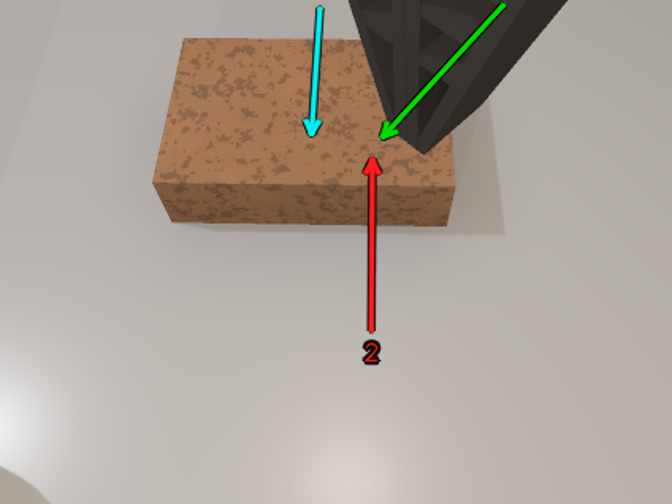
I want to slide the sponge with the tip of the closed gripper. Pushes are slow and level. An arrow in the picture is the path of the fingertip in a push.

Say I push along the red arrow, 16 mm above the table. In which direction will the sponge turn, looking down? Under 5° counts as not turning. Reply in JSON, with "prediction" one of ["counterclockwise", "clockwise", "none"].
{"prediction": "counterclockwise"}
